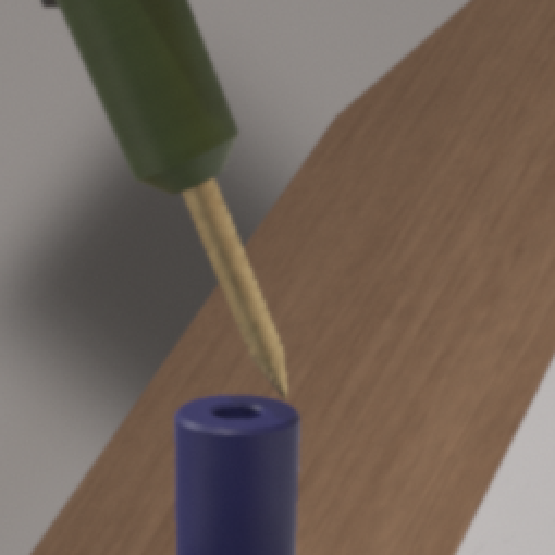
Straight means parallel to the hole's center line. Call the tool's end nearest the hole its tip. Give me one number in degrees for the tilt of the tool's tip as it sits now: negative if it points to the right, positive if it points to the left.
-23°
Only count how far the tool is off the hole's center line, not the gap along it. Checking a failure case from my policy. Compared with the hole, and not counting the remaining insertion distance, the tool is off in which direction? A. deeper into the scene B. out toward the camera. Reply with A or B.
B
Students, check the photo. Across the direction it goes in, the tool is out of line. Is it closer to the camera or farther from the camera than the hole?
Closer
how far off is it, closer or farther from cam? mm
closer, 4 mm
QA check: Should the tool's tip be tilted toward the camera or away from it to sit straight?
The tip should be tilted 4° toward the camera.
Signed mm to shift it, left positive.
4 mm
